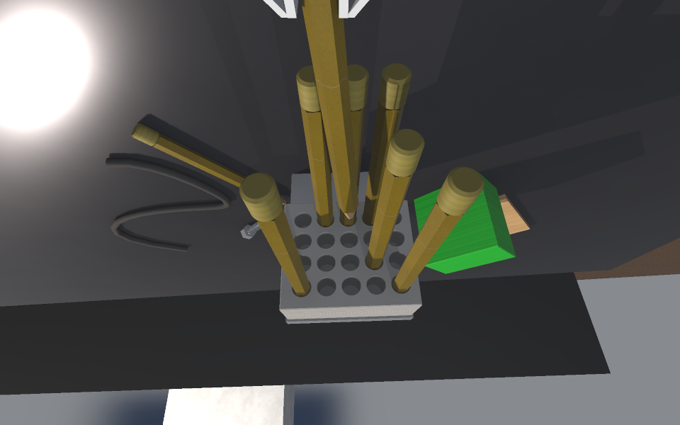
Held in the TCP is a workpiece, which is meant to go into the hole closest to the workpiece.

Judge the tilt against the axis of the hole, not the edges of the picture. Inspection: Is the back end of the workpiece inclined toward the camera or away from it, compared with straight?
The back end is inclined 3.1° away from the camera.

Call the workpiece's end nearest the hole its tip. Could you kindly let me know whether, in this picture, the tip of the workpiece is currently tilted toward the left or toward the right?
The tip is tilted toward the right.
